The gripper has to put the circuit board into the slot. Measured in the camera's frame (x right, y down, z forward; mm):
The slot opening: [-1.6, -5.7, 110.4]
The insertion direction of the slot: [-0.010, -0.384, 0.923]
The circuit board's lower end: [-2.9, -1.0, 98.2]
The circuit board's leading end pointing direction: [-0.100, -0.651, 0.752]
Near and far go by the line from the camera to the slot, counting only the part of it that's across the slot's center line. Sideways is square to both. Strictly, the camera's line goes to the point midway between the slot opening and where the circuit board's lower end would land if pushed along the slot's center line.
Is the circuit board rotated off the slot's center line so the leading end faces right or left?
left
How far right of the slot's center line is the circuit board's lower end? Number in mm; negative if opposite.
-2
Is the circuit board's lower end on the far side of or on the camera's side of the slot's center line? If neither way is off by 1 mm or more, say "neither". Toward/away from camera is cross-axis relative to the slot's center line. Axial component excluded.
neither
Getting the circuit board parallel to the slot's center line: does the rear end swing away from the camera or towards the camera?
towards
